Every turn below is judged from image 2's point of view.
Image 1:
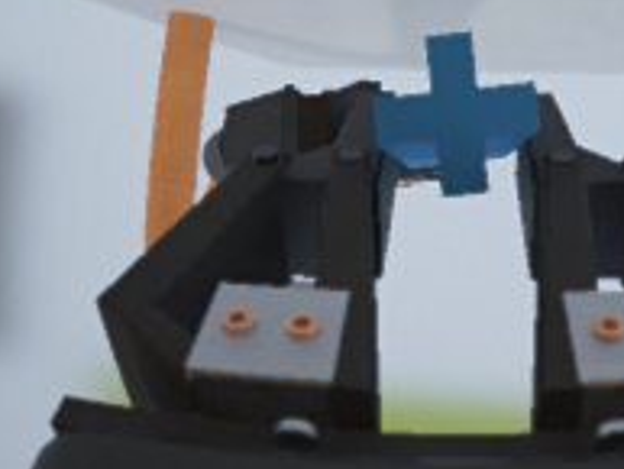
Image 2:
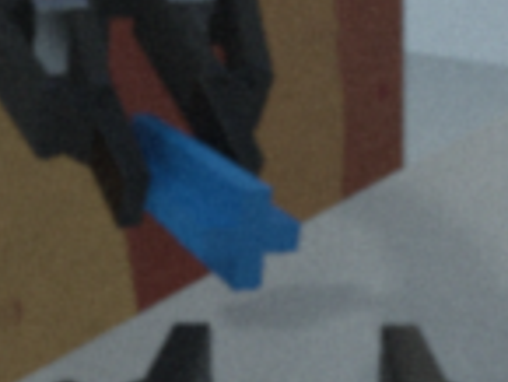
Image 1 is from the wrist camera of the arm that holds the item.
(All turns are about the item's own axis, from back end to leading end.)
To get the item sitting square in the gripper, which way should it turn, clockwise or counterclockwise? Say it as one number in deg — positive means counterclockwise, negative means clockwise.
7
